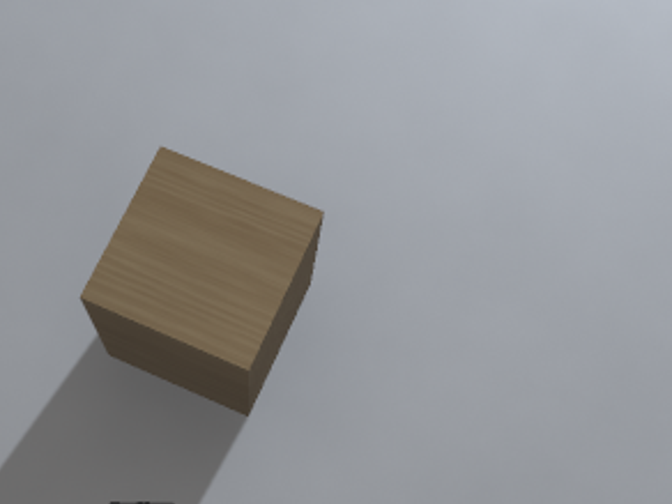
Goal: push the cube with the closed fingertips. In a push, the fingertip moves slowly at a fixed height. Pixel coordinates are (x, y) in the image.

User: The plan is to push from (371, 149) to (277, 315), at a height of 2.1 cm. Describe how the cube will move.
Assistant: It slides, and turns clockwise by about 50° (seen from above).
